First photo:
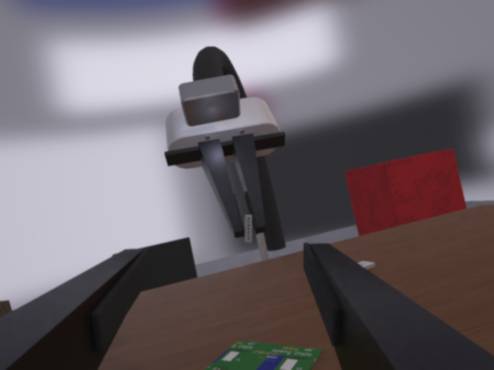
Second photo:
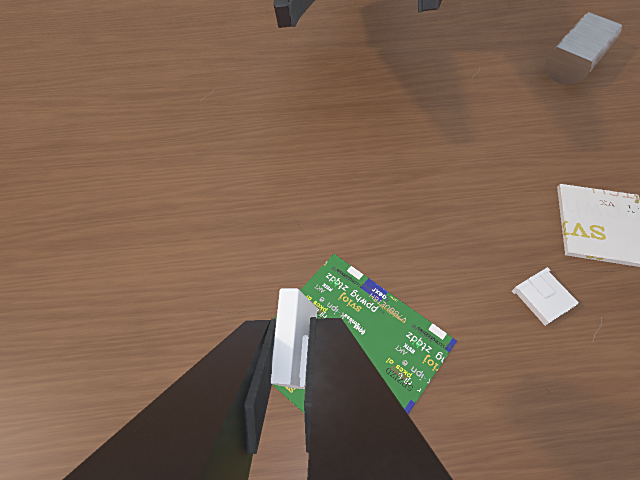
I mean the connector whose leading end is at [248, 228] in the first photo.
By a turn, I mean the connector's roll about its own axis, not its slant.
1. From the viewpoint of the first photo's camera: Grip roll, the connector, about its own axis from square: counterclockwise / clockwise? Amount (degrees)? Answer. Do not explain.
clockwise, 12 degrees
